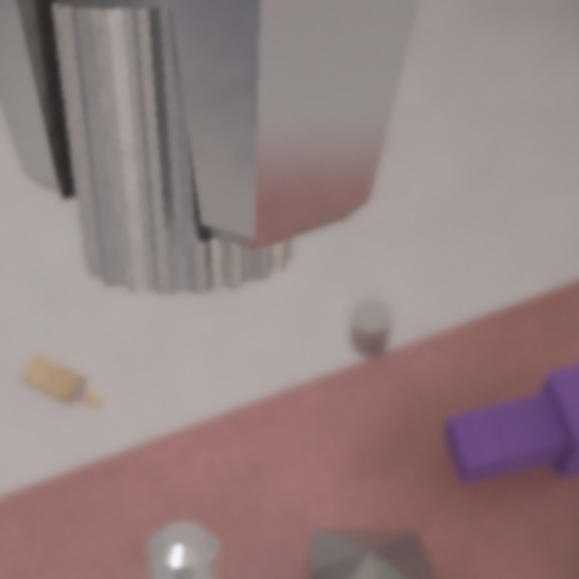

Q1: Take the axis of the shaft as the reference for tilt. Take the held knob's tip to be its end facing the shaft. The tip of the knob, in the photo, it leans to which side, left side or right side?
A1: right
